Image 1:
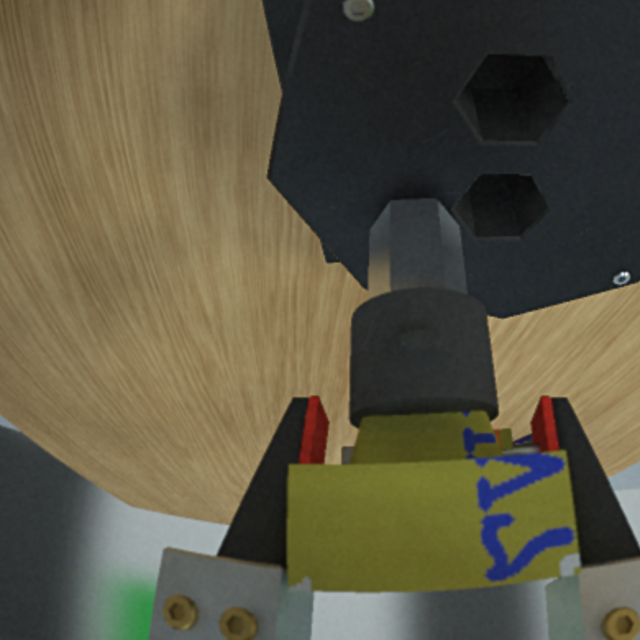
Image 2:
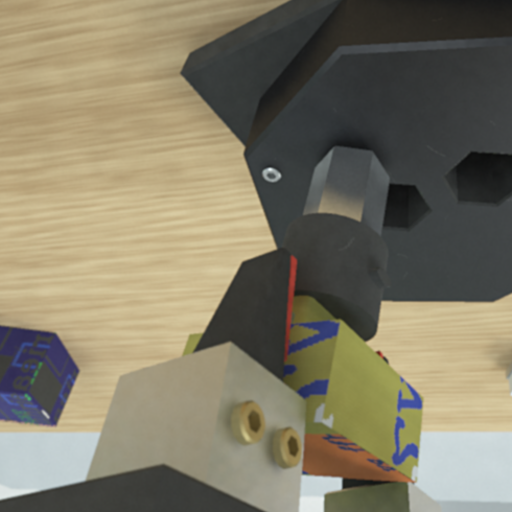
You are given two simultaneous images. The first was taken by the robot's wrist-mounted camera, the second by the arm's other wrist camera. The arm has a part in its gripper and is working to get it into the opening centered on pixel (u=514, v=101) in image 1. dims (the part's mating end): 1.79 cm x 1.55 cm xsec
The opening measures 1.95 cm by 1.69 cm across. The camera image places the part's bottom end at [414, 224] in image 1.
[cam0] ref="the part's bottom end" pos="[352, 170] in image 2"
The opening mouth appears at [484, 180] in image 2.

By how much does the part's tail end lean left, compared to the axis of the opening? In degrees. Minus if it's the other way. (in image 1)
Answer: -1
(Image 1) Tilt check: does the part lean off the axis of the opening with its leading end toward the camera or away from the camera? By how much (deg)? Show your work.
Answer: If it were straight, the part would be seen about 43° from end-on
It's seen about 49° from end-on
Its tail end leans 49 - 43 = 6° away from the camera, so its leading end points toward the camera
Final answer: toward, 6°
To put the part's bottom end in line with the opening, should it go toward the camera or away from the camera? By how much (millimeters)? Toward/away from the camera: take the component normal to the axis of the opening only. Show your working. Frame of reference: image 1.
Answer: Image 1: leading end at [414, 224], opening at [514, 101]
Image 2: leading end at [352, 170], opening at [484, 180]
Let g be the gap along the axis, d the offset away from image 1's camera, and s the offset to the right in image 1
s ≈ -21.0 mm
In image 1 it looks 16.1 mm out along the axis: 0.5 g + 0.84 d + 0.23 s = 16.1
In image 2 it looks -6.5 mm out along the axis: 0.71 g + 0.25 d + 0.66 s = -6.5
Solving: g = 2.0 mm, d = 23.7 mm
Final answer: toward, 23.7 mm
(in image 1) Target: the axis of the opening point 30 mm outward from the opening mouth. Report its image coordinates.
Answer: [556, 221]
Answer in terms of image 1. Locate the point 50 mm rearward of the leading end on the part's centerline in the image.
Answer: [427, 484]
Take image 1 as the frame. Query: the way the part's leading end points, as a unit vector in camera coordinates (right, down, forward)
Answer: [-0.06, -0.87, 0.50]
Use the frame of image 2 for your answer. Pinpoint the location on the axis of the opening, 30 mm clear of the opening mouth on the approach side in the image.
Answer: [495, 283]
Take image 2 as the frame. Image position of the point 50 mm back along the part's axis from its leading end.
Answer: [311, 369]
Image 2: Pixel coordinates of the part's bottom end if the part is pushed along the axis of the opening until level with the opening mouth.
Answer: [353, 165]
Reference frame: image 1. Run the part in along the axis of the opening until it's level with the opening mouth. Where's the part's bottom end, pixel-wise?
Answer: [414, 218]
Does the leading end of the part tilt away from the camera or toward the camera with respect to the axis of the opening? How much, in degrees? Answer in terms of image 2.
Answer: toward, 4°
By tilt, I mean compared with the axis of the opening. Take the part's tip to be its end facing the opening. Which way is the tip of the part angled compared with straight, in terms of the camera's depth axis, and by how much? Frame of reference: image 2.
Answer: Toward the camera, 4°
